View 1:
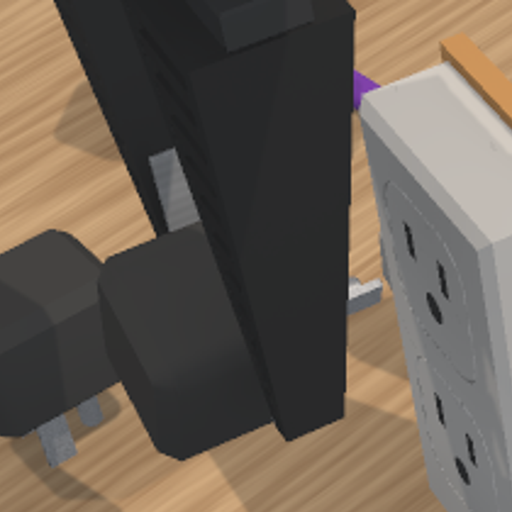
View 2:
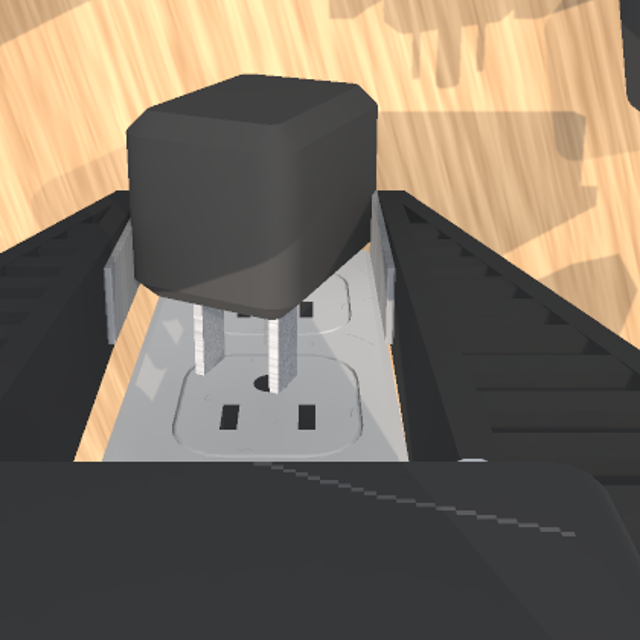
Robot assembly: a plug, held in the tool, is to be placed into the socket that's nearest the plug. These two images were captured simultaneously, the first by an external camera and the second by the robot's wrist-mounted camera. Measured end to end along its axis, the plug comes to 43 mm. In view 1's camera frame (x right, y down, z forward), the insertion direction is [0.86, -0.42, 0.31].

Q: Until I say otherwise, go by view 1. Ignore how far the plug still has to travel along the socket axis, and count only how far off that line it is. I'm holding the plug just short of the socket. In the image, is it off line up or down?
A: up
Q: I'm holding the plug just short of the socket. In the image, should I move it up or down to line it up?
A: down
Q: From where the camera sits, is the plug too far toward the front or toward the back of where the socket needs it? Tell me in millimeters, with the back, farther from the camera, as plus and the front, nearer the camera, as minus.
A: -6.4 mm
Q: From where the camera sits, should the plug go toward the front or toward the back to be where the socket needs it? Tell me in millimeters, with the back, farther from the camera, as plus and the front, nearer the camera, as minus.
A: +6.4 mm
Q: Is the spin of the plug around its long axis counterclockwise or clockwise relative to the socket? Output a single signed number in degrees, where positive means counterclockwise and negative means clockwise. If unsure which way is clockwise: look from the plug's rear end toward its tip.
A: -26
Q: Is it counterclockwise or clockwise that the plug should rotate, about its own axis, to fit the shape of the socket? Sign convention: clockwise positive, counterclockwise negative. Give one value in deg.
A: -26
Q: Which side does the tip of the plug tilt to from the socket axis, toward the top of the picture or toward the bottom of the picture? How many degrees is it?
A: 0°
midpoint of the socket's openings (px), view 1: (430, 283)
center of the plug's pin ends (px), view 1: (362, 272)
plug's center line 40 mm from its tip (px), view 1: (144, 362)
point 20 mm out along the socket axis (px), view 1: (326, 326)
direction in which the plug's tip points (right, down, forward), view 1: [0.86, -0.42, 0.31]
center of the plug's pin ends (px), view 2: (262, 361)
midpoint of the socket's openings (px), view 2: (269, 400)
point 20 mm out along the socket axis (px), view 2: (268, 292)
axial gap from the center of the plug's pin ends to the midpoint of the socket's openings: 12.0 mm
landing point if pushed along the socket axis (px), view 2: (263, 429)
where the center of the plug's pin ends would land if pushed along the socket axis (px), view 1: (425, 246)
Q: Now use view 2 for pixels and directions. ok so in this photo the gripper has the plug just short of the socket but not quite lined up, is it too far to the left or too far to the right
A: too far to the left
